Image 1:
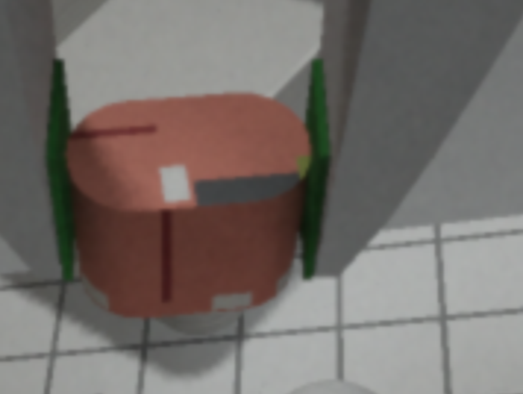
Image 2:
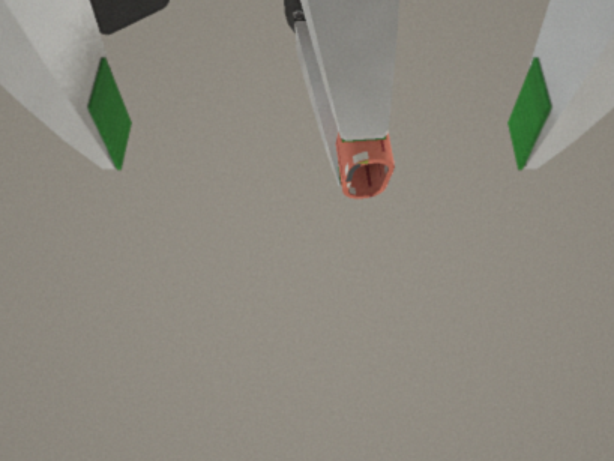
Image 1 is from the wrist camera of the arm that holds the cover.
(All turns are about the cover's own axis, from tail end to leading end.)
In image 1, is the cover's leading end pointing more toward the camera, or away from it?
away

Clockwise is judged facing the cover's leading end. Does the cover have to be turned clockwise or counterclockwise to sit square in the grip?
counterclockwise

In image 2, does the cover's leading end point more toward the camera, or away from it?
toward

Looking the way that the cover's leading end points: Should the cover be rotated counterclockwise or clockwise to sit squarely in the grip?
clockwise

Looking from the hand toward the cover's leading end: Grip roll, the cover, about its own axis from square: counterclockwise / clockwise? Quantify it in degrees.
7 deg counterclockwise
